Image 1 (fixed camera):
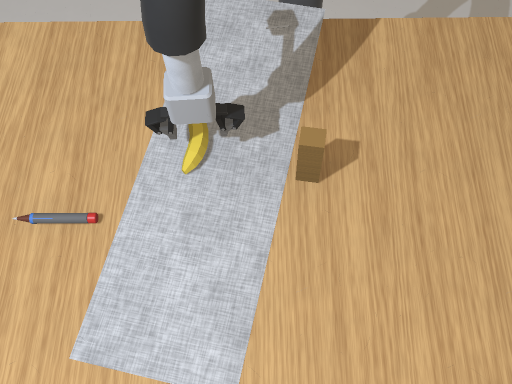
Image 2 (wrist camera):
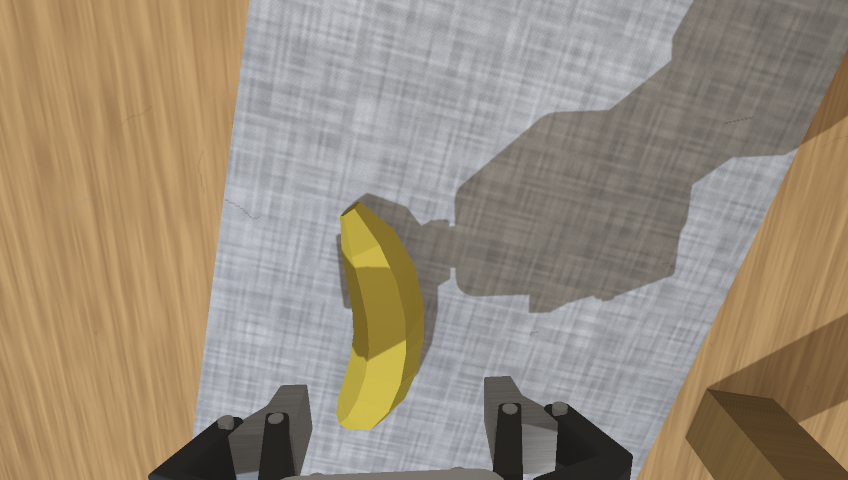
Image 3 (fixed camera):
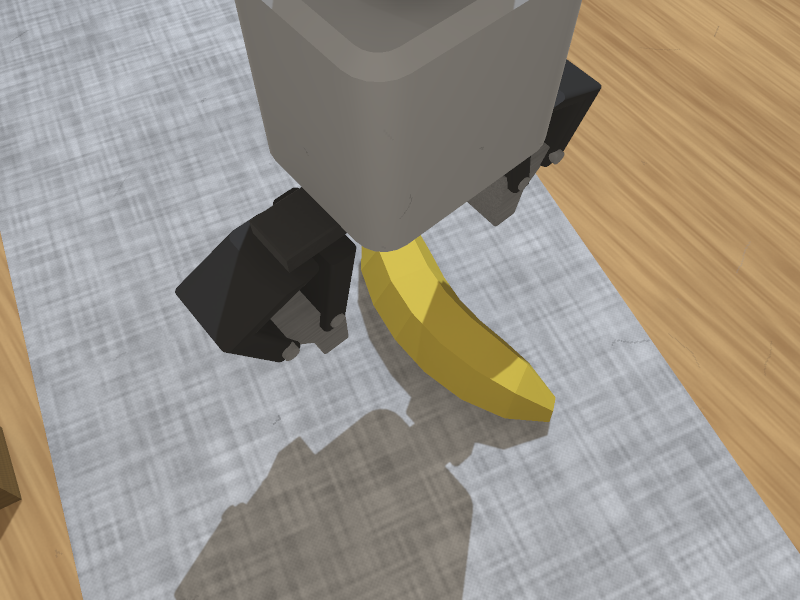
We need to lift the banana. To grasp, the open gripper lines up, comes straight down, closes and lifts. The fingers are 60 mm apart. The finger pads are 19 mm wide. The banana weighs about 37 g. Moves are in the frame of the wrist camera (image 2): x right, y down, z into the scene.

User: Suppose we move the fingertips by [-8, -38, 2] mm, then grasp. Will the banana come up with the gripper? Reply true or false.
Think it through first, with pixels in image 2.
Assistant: Open fingertips: [287, 295] and [460, 288]
Their height above the table: 30 mm
Way in: clear.
Between the pads: nothing. They close 6 mm short of it.
Answer: false
